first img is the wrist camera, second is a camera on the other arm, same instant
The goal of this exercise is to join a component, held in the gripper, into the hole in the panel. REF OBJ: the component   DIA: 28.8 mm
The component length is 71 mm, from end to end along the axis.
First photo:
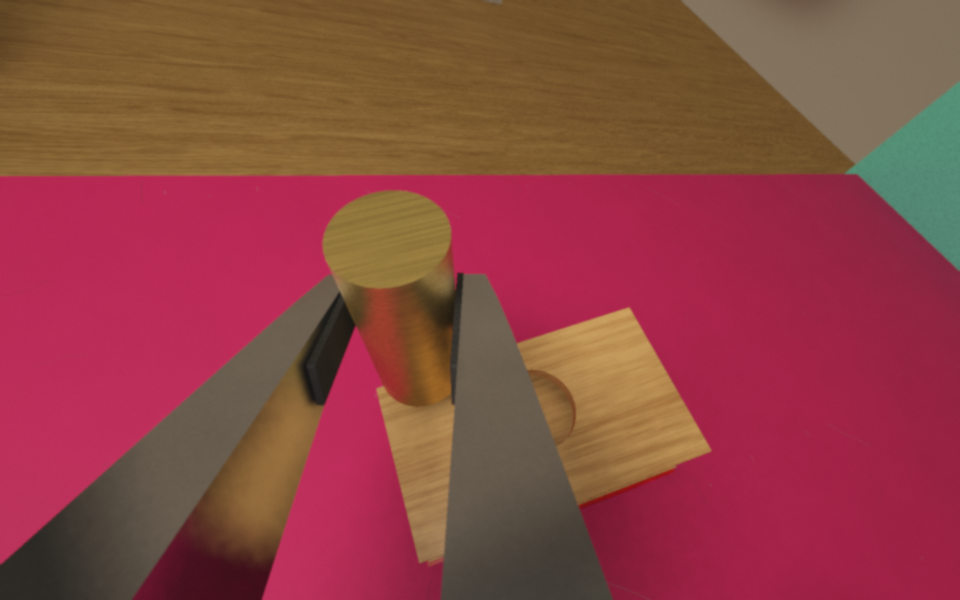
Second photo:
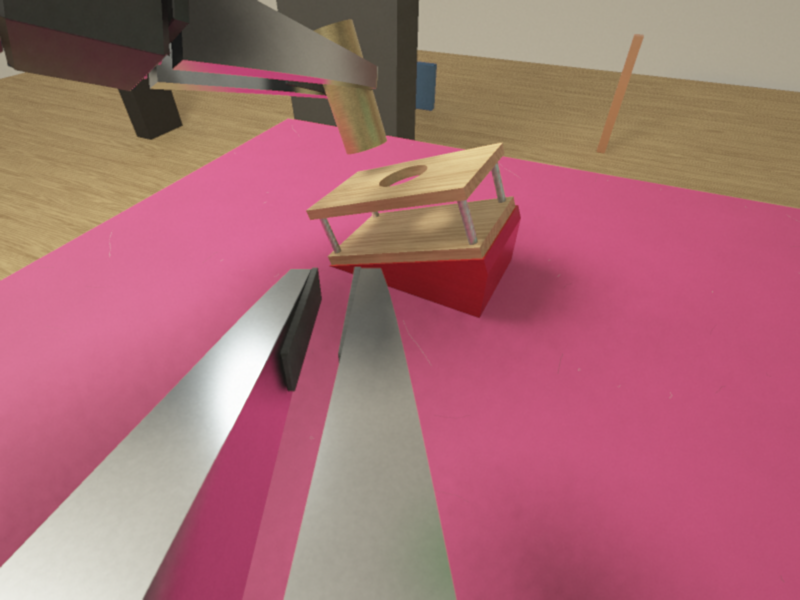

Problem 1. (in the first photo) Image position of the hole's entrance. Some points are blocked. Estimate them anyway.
[534, 409]
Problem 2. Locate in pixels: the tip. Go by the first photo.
[420, 367]
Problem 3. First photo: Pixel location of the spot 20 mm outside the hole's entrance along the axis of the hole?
[540, 392]
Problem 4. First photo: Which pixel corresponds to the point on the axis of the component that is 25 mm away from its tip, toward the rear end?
[412, 333]
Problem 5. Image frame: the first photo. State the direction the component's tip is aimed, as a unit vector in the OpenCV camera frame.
[0.01, 0.53, 0.85]
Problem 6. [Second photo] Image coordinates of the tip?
[366, 147]
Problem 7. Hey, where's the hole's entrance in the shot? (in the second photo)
[402, 175]
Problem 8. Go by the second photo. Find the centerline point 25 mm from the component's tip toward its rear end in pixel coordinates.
[354, 108]
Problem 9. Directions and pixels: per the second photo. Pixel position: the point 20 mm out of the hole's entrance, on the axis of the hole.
[391, 143]
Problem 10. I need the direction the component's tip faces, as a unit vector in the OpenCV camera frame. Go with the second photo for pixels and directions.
[0.28, 0.84, 0.46]
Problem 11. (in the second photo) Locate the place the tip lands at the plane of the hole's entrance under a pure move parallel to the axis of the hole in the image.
[375, 169]
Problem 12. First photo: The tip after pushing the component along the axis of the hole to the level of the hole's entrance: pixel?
[425, 383]
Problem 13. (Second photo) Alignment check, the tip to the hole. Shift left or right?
right
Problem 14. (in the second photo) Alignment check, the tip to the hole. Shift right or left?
right
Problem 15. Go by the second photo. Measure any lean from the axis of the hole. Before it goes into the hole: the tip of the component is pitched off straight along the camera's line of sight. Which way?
Toward the lens
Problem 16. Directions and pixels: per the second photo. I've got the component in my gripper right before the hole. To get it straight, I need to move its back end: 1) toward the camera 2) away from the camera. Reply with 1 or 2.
1
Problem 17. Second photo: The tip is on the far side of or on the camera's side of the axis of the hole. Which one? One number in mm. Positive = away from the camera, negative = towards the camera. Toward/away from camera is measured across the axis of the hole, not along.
40
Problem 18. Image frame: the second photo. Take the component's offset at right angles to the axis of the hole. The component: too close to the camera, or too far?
Too far
